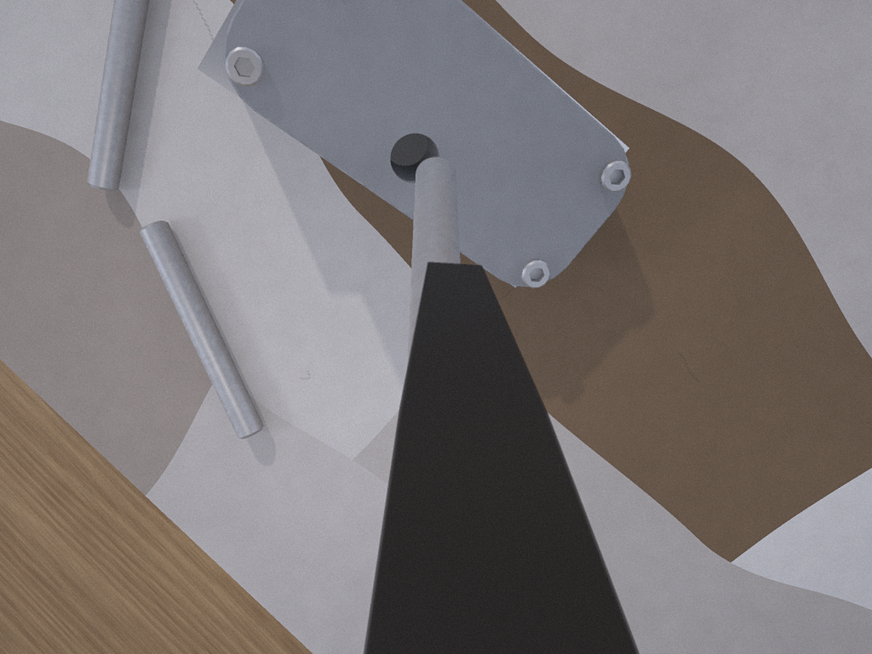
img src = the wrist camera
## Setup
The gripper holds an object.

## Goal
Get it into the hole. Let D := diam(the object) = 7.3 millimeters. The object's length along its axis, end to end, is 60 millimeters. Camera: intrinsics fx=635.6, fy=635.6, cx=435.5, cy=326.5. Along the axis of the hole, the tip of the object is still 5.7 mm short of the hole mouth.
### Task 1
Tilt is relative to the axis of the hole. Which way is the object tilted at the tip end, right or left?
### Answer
Right
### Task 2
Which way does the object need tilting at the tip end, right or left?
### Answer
Left
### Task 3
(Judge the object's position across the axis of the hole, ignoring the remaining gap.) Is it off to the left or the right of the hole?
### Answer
right
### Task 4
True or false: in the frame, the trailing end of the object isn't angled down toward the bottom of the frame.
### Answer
False
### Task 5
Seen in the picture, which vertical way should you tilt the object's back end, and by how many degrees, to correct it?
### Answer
Up, 17°
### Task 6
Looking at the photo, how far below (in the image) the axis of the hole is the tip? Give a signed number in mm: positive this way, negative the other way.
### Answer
1.5
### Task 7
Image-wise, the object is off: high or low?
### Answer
Low
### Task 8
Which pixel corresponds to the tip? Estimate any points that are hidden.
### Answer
[435, 173]
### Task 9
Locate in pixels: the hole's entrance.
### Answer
[415, 158]
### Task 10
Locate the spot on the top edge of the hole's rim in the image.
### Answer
[414, 133]
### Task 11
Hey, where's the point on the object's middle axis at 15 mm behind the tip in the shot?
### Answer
[435, 220]
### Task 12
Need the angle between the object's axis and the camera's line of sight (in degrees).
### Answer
30°
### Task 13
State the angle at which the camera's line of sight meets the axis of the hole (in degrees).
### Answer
13°
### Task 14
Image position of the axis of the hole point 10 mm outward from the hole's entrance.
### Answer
[422, 170]
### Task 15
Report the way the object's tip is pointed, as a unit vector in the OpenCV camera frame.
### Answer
[0.00, -0.69, 0.73]
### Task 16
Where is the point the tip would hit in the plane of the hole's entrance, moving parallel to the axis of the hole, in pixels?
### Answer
[431, 166]
